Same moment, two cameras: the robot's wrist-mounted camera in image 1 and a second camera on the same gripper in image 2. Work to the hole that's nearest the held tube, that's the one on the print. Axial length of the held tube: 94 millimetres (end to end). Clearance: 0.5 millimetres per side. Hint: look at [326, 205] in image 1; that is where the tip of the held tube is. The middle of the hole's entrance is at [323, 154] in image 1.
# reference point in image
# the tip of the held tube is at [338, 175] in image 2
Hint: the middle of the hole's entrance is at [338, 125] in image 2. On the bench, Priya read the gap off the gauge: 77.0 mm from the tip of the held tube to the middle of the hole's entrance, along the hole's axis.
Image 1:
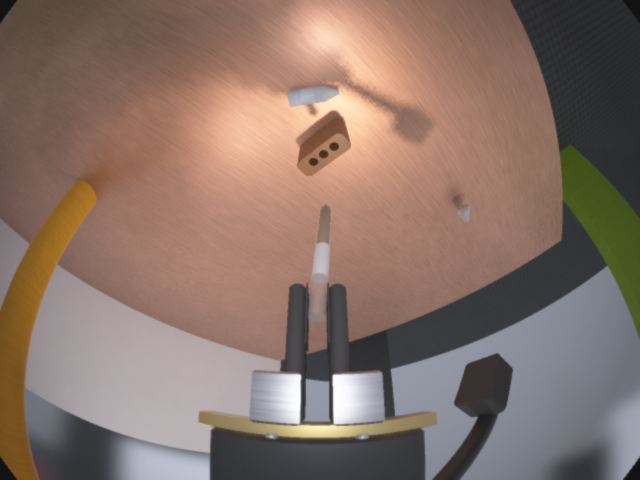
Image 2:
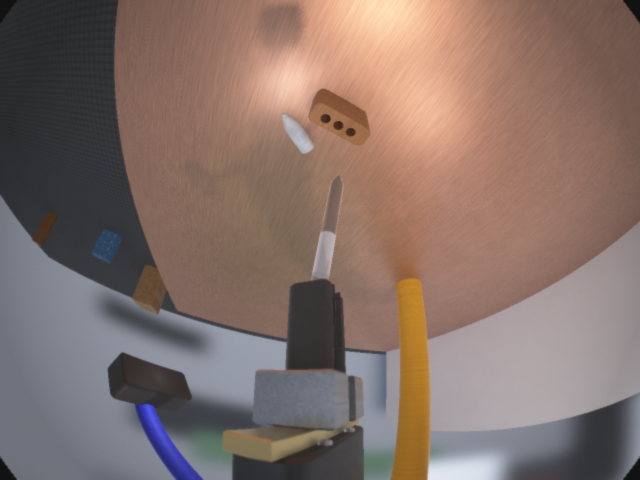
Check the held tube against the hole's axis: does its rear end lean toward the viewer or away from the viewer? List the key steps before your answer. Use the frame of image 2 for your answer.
If it were straight, the held tube would be seen about 38° from end-on
It's seen about 45° from end-on
Its rear end leans 45 - 38 = 7° away from the viewer, so its tip points toward the viewer
Final answer: away

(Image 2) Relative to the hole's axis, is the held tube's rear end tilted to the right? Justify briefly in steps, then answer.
Tip at [338, 175]
50 mm back along its center line: [327, 240]
If it were straight, that would be at [336, 235]
The difference has a component of 9.9 px to the left
At about 1.89 px/mm, that's 9.9 / 1.89 = 5.2 mm
Its rear end leans asin(5.2 / 50) = 6° that way, so its tip points to the right
Final answer: no
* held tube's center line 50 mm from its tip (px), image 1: [322, 251]
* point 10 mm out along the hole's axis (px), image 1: [323, 159]
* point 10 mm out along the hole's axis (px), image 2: [338, 130]
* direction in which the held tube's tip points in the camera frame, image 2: [0.17, -0.85, 0.49]
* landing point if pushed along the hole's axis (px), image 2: [339, 124]
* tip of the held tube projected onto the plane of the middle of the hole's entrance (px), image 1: [324, 155]
